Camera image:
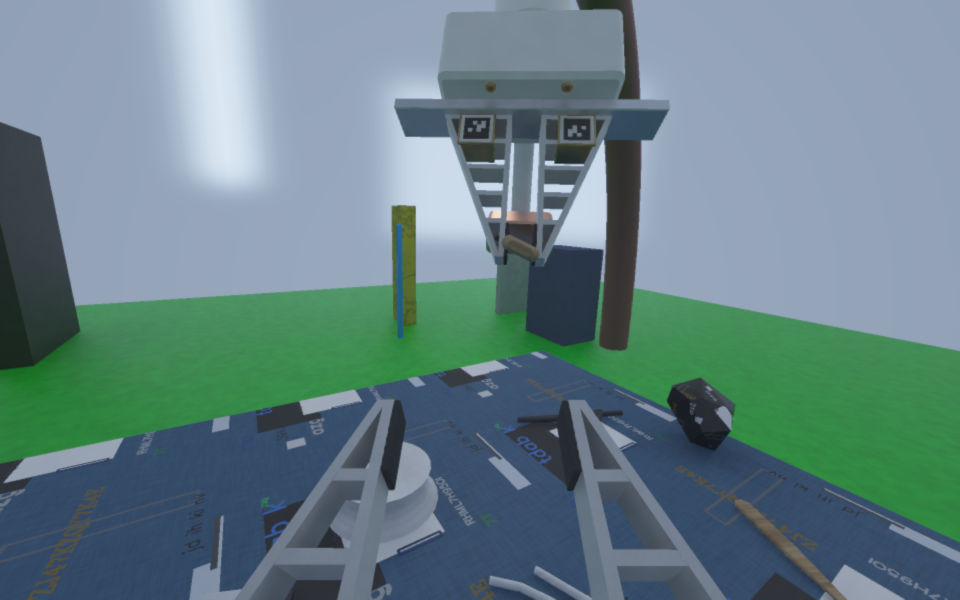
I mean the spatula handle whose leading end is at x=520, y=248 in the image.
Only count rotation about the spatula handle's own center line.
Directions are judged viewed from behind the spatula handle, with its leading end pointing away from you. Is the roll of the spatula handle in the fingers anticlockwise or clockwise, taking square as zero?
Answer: Anticlockwise

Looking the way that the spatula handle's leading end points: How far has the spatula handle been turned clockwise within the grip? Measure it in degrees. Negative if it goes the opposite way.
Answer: -24

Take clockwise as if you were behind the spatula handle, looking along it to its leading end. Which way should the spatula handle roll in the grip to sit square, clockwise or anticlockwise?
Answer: Clockwise

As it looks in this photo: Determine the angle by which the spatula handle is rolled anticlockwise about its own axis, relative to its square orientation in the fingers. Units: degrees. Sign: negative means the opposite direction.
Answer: -24
